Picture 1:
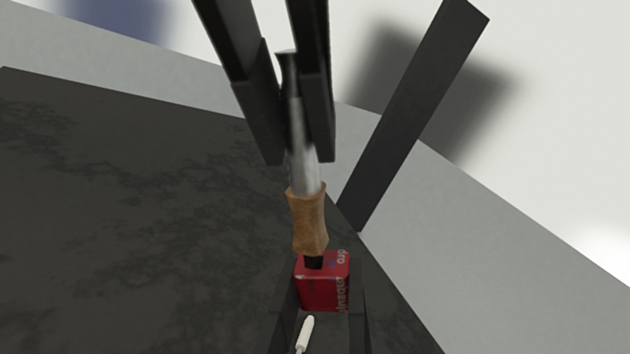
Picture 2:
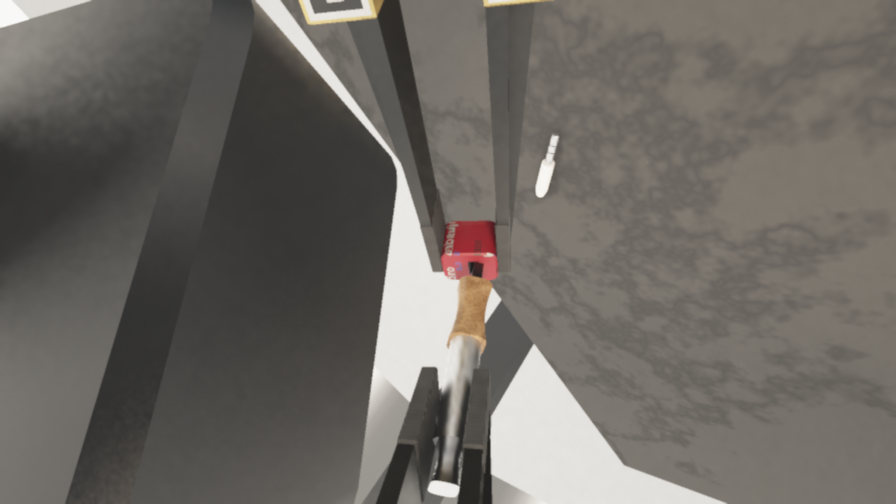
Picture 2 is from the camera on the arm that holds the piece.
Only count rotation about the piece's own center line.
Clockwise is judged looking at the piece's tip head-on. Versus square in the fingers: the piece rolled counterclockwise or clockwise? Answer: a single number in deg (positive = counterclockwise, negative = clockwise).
14
